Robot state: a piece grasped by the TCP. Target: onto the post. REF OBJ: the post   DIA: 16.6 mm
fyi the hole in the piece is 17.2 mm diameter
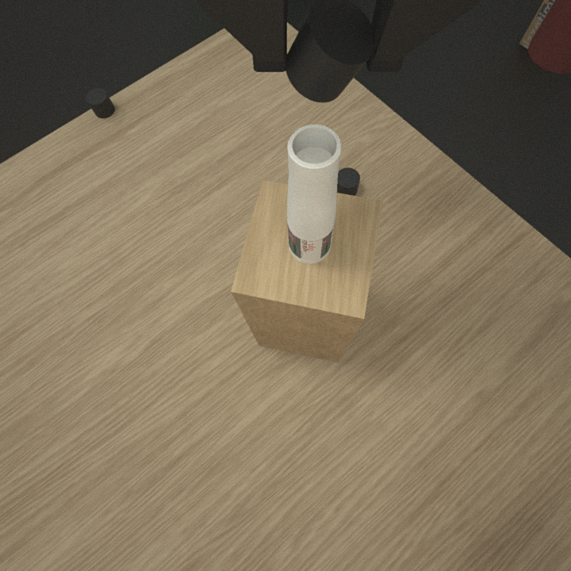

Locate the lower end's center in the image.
[315, 73]
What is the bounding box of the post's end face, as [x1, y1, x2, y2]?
[287, 123, 341, 168]
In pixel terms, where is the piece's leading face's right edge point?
[343, 82]
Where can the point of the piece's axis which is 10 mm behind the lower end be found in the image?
[329, 50]
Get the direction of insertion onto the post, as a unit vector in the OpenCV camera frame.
[0.04, 0.34, 0.94]
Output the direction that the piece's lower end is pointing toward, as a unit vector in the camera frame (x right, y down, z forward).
[-0.35, 0.15, 0.93]
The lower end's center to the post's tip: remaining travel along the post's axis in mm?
7.7 mm
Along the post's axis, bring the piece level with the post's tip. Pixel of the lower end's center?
[314, 93]
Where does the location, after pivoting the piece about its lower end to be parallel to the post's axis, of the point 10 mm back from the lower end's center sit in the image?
[316, 43]
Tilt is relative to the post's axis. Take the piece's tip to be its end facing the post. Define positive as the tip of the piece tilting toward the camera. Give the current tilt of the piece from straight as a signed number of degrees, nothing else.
-9
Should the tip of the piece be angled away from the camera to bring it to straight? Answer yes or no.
no
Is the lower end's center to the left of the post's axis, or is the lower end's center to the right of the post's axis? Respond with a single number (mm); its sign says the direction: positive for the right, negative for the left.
-0.7
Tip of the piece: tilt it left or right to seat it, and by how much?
Right by 23°
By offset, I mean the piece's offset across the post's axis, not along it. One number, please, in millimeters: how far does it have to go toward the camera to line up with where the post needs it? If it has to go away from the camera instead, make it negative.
+20.5 mm
